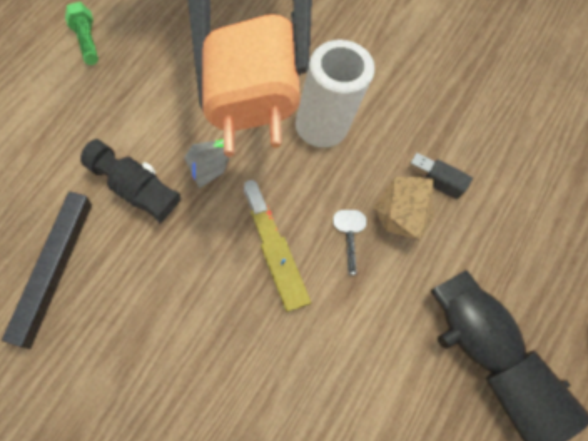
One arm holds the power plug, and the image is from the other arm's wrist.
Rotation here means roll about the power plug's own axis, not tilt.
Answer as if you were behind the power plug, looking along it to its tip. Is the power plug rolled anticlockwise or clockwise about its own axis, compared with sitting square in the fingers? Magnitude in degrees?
Anticlockwise, 12 degrees

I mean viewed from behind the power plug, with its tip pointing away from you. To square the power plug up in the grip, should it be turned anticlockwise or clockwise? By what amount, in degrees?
Clockwise, 12 degrees
